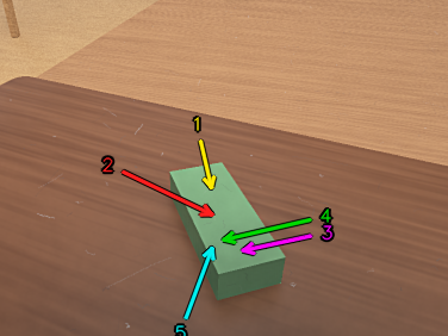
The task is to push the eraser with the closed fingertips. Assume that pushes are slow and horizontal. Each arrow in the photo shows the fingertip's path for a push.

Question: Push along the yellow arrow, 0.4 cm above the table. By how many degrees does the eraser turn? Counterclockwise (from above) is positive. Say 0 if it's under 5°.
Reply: 0
